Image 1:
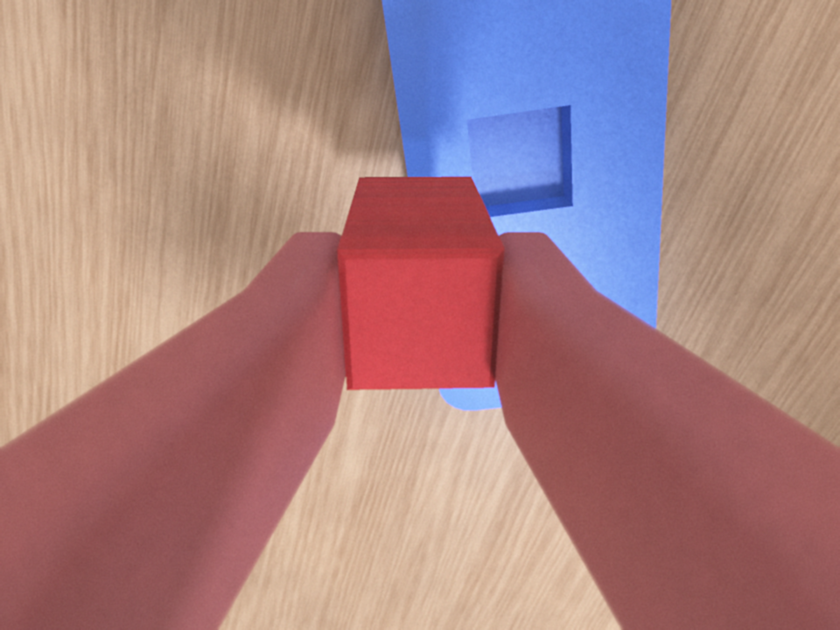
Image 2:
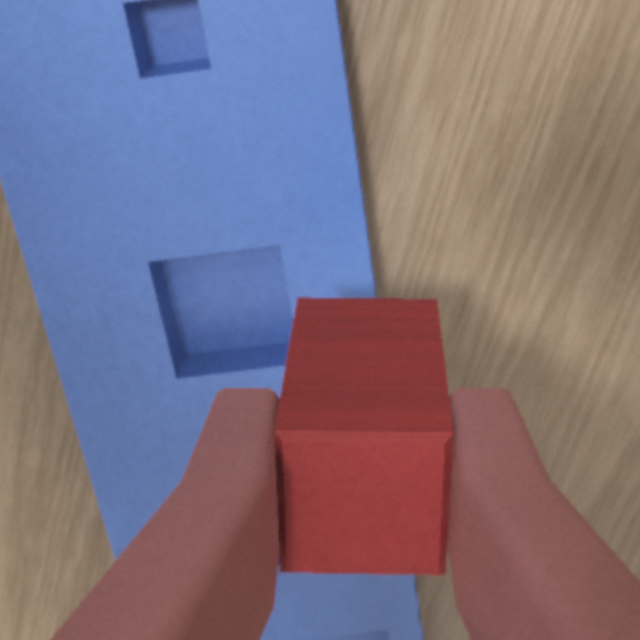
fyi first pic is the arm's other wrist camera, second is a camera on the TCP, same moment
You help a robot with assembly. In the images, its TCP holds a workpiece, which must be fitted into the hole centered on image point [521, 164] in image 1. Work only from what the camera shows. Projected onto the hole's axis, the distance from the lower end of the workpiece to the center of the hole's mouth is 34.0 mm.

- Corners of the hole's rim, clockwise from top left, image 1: [466, 119], [570, 104], [572, 206], [476, 219]
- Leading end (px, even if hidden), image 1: [415, 229]
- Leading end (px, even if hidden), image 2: [366, 357]
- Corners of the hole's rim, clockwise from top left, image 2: [147, 261], [279, 244], [301, 363], [176, 378]
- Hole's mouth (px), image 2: [226, 314]
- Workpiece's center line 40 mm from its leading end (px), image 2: [363, 484]
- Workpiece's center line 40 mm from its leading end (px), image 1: [420, 308]
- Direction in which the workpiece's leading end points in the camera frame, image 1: [-0.03, -0.44, 0.90]
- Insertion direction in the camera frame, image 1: [0.00, -0.44, 0.90]
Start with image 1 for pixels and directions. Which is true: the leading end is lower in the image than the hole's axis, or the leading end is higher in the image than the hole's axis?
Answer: Lower
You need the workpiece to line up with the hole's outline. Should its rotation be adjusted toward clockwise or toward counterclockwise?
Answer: It should be adjusted toward counterclockwise.
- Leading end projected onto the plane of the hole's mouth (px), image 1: [416, 190]
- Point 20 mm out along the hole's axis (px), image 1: [535, 181]
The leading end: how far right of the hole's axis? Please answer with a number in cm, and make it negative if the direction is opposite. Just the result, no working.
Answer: -2.80
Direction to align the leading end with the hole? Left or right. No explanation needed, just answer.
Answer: Right
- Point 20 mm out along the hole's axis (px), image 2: [215, 358]
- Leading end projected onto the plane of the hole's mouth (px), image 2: [364, 281]
